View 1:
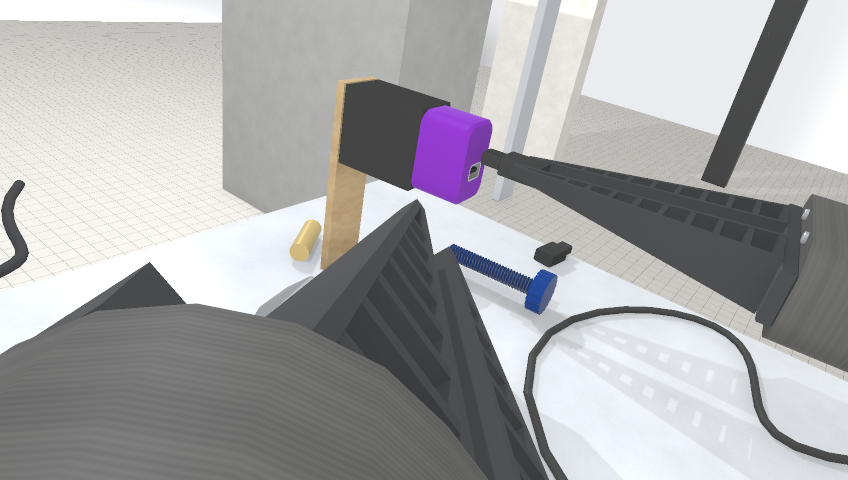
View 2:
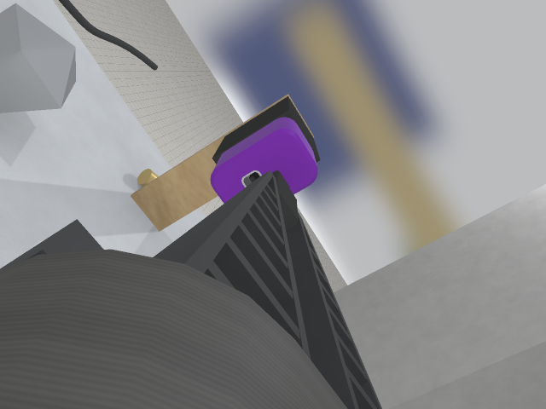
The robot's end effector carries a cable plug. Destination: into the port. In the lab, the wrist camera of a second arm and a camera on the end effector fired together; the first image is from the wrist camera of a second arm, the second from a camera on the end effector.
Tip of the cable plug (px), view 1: (485, 155)
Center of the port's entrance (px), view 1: (474, 171)
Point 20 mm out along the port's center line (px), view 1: (506, 183)
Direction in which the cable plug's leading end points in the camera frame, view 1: [-0.83, -0.37, 0.42]
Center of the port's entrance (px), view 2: (256, 185)
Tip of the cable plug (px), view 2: (277, 183)
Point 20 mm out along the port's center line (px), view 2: (253, 201)
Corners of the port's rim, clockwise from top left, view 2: (241, 179), (256, 170), (270, 190), (255, 199)
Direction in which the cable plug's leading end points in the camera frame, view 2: [0.01, -0.37, 0.93]
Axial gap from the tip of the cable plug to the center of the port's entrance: 3.2 mm
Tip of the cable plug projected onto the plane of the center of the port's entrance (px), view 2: (277, 180)
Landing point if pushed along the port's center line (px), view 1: (480, 154)
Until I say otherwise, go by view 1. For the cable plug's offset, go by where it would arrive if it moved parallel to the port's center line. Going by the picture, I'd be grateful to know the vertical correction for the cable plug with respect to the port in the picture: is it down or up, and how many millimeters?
Down, 10.1 mm
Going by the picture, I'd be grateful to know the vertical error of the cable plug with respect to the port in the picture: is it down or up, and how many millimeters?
Up, 10.1 mm
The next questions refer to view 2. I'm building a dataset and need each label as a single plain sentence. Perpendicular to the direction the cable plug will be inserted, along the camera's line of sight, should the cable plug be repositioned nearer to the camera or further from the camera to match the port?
It should be repositioned further from the camera.
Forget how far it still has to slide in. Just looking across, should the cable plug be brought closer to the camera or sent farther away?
farther away
